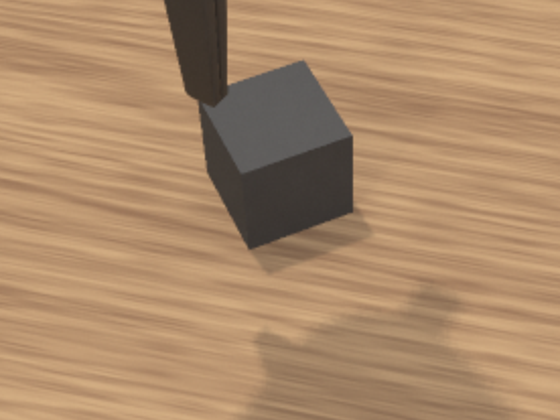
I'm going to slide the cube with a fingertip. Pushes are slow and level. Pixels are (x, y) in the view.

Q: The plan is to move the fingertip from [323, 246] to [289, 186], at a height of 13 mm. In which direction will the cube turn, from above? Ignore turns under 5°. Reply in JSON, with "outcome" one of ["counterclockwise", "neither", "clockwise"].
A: {"outcome": "neither"}

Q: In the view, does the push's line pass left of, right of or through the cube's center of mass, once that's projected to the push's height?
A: Through it

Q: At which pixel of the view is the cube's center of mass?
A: [276, 154]

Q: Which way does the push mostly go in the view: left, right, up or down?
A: up
